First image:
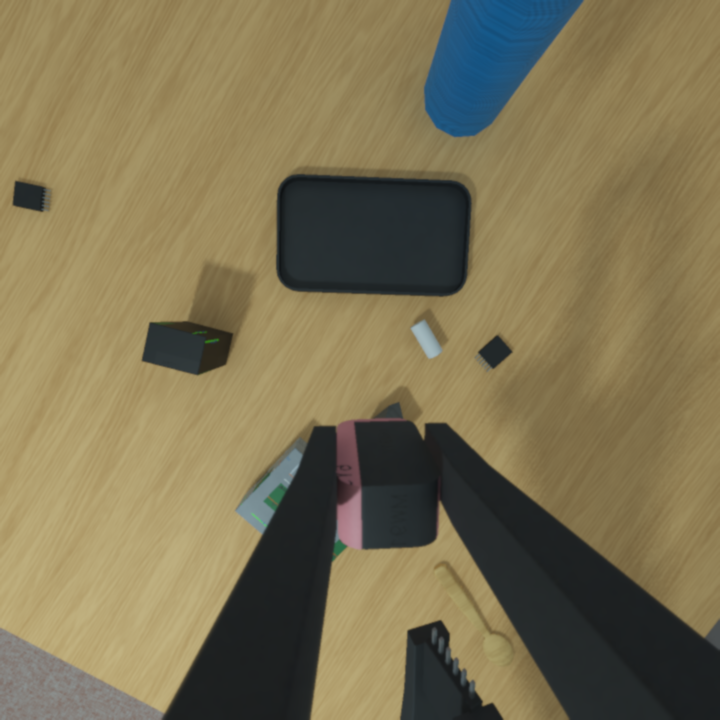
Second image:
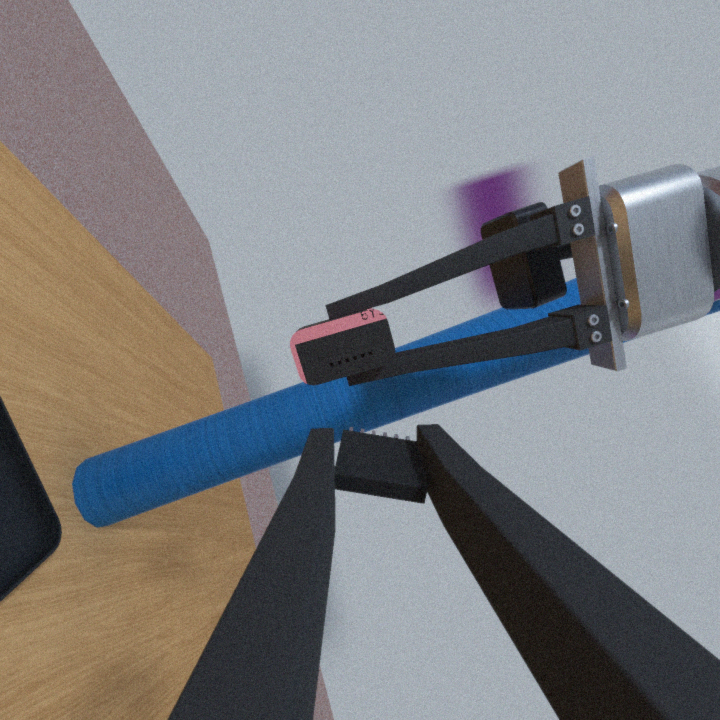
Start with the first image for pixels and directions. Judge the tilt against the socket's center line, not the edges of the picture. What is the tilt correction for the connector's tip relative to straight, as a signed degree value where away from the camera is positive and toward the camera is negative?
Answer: +8°
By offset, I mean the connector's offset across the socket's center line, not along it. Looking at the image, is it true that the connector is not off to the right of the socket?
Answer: No
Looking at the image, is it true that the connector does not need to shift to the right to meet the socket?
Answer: Yes
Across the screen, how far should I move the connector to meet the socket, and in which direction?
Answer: 15.7 mm to the left
